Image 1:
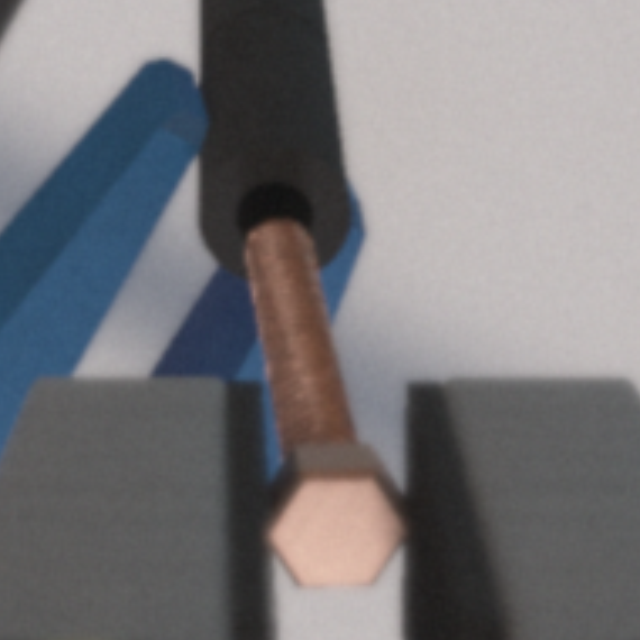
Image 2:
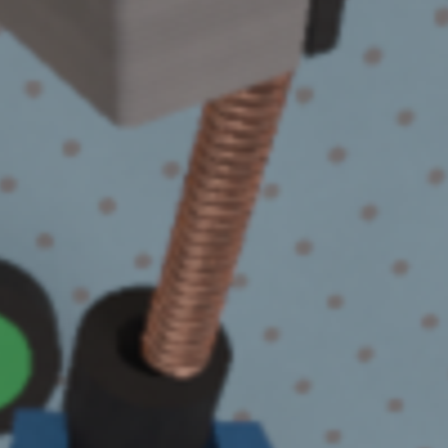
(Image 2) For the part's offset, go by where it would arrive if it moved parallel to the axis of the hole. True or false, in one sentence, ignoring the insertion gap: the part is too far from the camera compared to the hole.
False, it is not too far from the camera.

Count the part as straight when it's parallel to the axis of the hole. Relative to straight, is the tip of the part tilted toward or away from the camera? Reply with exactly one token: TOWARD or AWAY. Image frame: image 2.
TOWARD

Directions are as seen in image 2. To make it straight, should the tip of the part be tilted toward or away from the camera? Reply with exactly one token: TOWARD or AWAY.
AWAY

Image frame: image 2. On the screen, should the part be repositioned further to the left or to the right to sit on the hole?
It should be repositioned further to the left.

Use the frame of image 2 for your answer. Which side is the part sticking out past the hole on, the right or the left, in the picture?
right
